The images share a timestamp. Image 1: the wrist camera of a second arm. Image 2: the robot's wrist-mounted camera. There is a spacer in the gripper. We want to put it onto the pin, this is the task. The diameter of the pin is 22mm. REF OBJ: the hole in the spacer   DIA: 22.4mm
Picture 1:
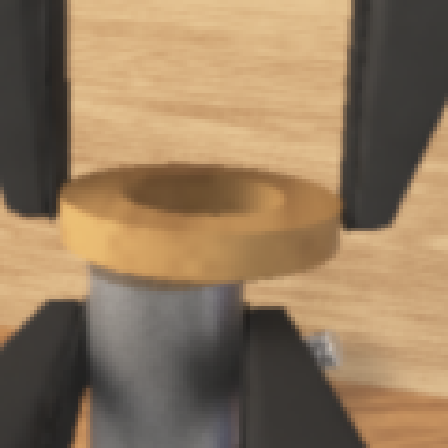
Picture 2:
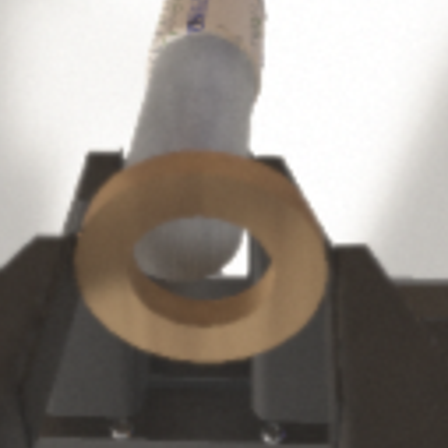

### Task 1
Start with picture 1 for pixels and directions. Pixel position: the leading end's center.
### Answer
(201, 236)
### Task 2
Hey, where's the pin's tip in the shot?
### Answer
(166, 264)
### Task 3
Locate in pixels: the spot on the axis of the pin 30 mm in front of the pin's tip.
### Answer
(170, 47)
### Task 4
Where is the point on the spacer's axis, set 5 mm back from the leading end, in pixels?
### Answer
(202, 202)
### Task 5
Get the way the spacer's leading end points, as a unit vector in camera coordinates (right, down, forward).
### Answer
[-0.06, 0.96, 0.26]
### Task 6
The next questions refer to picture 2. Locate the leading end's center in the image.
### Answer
(203, 248)
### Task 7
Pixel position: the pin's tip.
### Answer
(176, 230)
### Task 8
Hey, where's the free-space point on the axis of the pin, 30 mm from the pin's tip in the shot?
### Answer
(152, 372)
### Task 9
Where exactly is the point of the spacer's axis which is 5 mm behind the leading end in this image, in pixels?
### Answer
(201, 269)
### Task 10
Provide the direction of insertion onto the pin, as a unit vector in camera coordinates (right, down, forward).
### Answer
[0.01, -0.56, 0.83]
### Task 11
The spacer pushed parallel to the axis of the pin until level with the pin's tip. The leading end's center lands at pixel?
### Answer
(206, 231)
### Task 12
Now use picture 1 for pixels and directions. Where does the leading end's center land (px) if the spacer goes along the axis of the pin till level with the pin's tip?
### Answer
(200, 265)
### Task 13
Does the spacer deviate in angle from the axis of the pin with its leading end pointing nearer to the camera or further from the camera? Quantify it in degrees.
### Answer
0 degrees
